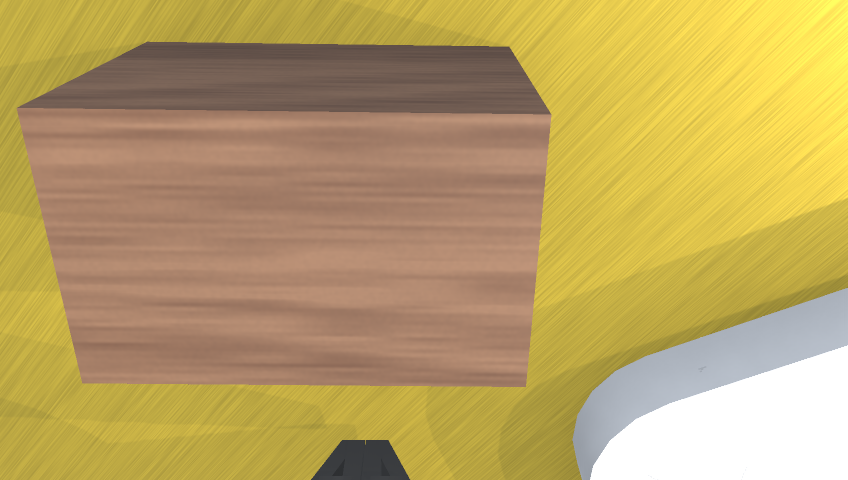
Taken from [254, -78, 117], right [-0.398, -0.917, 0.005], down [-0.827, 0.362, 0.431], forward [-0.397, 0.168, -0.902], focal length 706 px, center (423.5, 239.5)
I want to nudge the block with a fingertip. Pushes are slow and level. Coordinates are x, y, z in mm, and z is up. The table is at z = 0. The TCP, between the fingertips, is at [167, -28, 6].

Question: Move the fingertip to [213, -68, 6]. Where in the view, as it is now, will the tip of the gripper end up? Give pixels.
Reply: [466, 177]

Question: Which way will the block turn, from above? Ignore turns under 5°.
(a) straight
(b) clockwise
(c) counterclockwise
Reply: c

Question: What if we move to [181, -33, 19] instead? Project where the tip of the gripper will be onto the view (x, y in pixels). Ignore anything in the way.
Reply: [352, 432]
